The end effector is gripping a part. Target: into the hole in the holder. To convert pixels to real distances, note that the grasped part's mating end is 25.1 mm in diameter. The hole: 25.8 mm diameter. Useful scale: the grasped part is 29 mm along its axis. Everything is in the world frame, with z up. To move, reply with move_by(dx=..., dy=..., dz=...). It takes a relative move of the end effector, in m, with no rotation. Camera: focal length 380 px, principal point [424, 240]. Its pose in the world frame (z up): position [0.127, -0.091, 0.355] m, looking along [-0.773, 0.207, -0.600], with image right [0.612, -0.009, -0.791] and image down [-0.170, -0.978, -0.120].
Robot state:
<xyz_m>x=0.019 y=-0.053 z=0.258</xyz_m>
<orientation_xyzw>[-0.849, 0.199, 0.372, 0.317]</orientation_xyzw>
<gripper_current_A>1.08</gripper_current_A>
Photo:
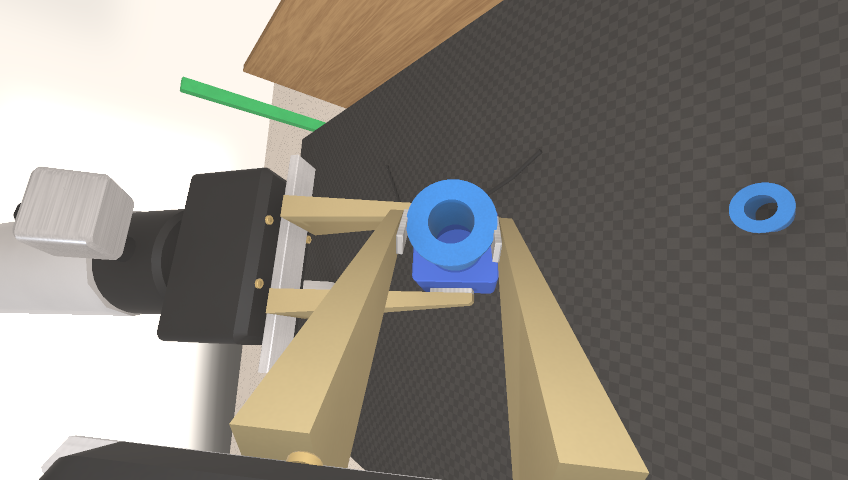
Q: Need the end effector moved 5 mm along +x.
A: move_by(dx=0.005, dy=0.000, dz=0.000)
